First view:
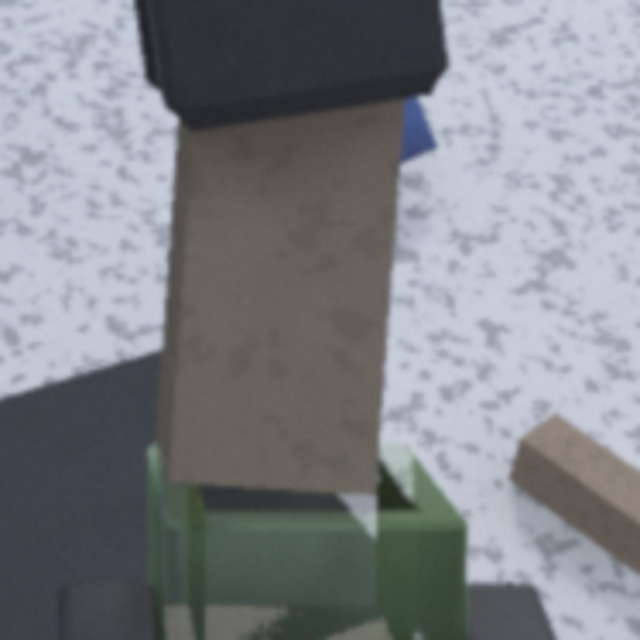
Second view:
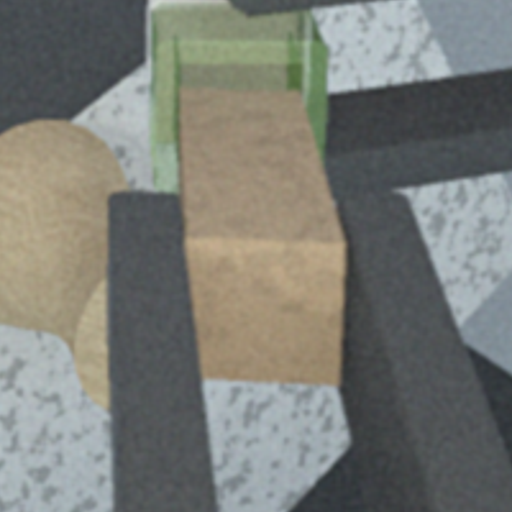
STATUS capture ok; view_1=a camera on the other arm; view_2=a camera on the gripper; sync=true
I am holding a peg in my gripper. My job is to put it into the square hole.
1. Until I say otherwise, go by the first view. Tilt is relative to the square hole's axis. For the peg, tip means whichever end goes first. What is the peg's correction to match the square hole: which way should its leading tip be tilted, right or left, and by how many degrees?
Right, 3 degrees
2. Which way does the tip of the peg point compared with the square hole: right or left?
Left
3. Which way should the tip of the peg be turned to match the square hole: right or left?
Right
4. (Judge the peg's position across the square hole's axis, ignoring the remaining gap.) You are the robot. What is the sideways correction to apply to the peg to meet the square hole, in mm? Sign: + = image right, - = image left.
+2.7 mm
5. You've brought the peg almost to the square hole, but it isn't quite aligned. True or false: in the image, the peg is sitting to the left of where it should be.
True
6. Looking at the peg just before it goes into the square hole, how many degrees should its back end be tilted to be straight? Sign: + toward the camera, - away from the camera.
+3°
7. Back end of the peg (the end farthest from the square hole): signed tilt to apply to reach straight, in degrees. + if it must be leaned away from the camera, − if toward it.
-3°
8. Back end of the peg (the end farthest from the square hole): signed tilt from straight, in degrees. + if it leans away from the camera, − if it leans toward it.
3°
